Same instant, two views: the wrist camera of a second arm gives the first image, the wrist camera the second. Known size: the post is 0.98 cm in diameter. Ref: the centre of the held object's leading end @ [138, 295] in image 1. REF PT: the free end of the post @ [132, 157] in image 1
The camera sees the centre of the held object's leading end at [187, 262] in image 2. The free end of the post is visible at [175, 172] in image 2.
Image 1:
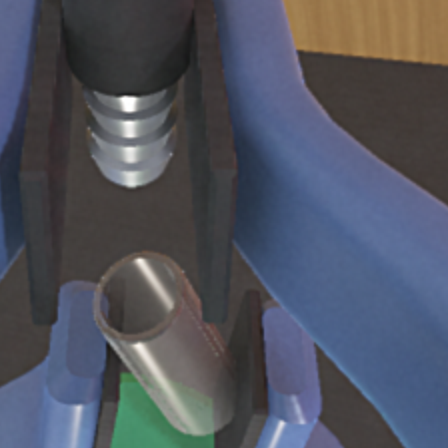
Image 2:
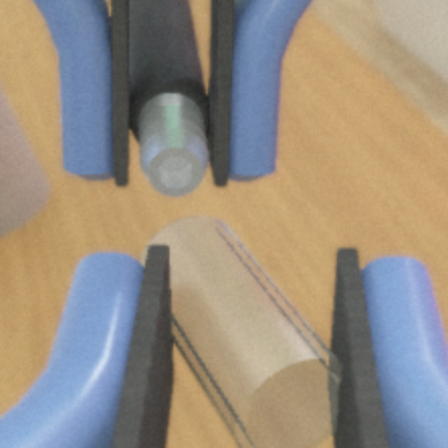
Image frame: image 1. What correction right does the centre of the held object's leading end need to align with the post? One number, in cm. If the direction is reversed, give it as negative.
-0.02
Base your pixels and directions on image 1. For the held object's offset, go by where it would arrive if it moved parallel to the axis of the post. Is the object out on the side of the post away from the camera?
No
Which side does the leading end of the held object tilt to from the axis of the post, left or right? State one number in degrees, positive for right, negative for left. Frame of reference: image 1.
-19
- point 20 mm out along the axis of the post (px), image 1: [135, 261]
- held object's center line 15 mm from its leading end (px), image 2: [243, 339]
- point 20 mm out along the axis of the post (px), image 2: [183, 252]
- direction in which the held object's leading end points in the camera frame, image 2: [-0.43, -0.52, 0.74]
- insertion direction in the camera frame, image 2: [-0.12, -0.55, 0.83]
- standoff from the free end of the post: 2.47 cm
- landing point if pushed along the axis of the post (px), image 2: [177, 161]
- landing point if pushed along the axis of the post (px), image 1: [134, 170]
